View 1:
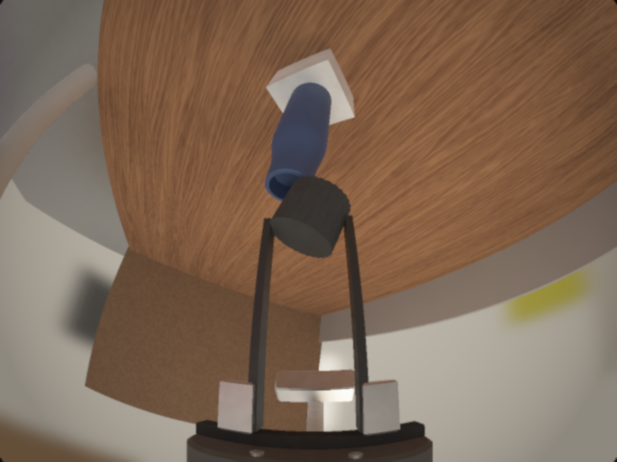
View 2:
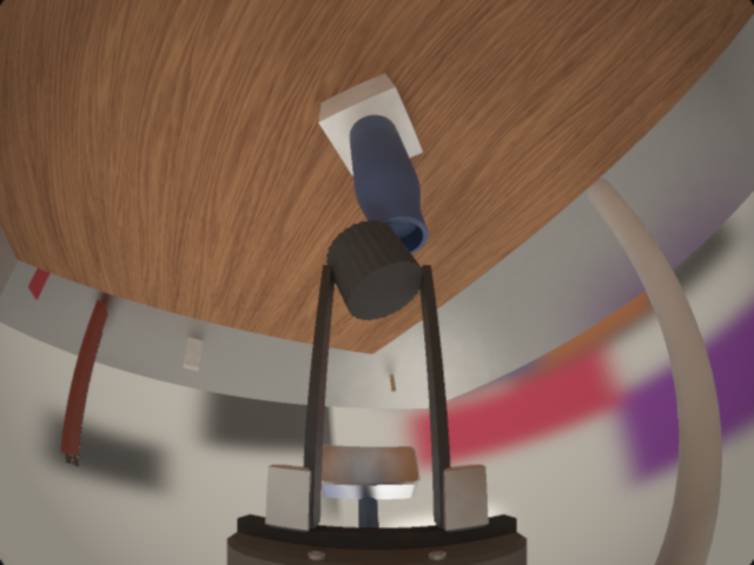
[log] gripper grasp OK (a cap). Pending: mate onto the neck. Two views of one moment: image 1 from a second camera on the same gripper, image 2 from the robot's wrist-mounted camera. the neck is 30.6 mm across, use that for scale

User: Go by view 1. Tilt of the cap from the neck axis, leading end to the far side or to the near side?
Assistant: Near side
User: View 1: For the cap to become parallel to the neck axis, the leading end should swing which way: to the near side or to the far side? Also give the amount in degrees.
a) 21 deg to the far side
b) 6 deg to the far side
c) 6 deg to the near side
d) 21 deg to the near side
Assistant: b
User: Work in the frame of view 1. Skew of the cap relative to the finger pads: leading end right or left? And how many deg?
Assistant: Right, 25 deg
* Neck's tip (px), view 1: (288, 188)
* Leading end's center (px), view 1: (320, 199)
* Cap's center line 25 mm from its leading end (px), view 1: (303, 232)
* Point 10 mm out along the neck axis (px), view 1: (285, 200)
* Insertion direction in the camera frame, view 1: [0.12, -0.83, 0.55]
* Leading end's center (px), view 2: (361, 251)
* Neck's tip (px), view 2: (400, 239)
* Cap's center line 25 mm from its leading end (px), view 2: (383, 286)
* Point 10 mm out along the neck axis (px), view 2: (403, 253)
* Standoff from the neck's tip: 7.0 mm
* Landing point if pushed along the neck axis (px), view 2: (360, 241)
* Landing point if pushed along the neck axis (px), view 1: (321, 190)
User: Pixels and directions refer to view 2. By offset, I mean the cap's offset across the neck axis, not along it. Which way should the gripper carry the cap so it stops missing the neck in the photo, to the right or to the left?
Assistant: It should carry it to the right.
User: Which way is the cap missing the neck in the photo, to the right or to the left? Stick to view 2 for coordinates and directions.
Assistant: It's missing it to the left.
